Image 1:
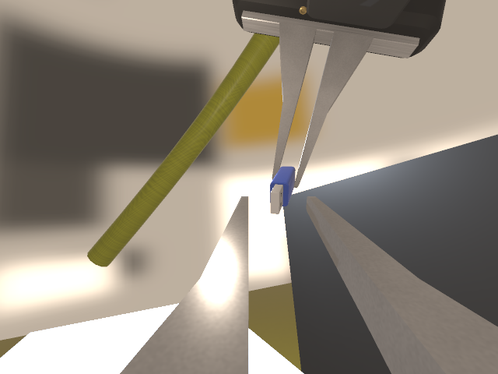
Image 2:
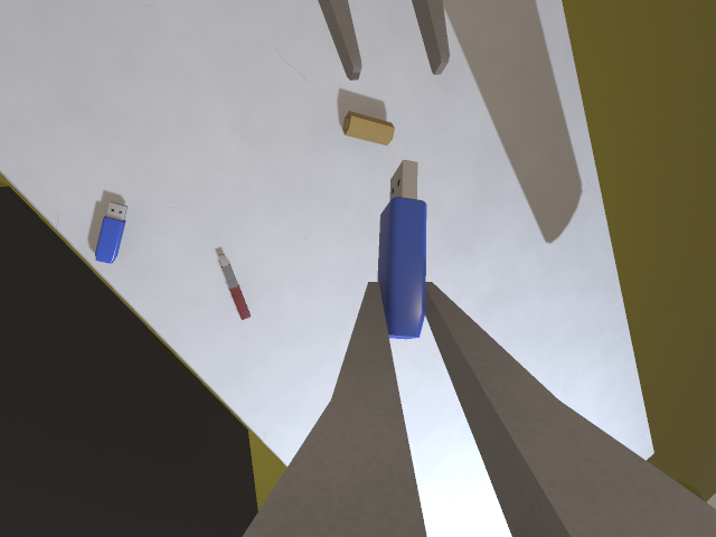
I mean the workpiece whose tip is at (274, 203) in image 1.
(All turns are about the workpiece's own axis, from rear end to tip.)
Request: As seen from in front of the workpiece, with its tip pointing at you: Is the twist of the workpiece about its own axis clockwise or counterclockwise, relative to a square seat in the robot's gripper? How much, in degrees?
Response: 12.1° counterclockwise

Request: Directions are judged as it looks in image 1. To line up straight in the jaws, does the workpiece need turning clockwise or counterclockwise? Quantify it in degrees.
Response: 12.1° clockwise
